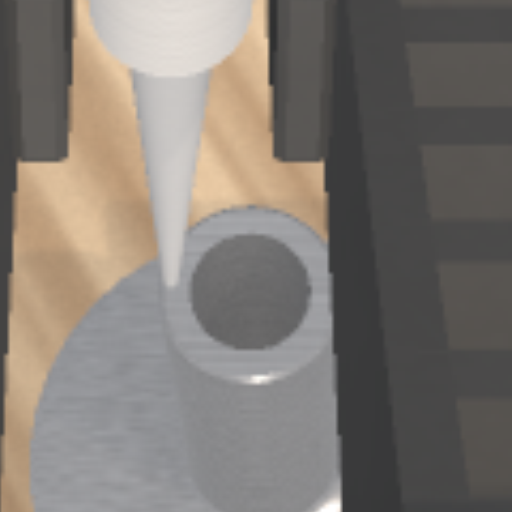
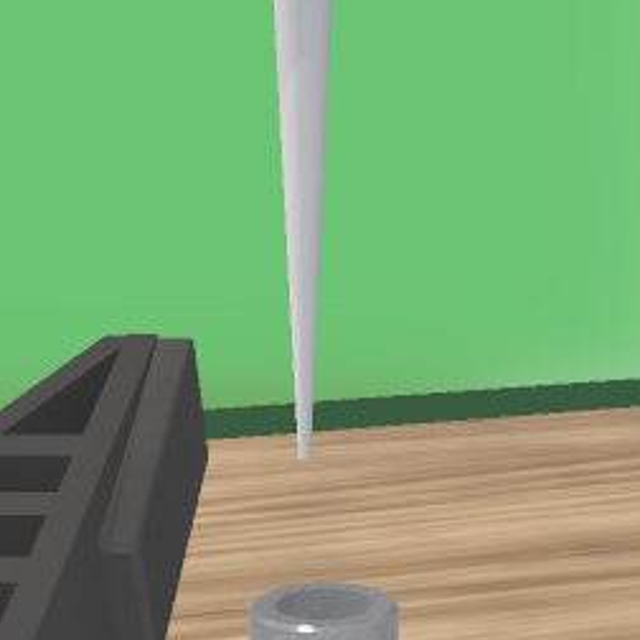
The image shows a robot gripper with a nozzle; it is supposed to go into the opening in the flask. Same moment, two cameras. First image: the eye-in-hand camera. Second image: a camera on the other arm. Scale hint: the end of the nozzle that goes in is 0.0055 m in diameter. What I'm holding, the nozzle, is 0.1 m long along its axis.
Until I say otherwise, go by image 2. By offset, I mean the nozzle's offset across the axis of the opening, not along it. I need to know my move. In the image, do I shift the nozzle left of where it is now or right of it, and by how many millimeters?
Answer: Right of it, 2 mm

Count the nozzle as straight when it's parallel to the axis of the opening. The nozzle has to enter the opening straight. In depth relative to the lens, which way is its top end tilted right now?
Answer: Toward the lens

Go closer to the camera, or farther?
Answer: Closer.

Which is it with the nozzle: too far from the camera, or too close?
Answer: Too far from the camera, 6 mm.

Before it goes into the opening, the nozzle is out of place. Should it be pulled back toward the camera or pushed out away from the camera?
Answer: Pulled back
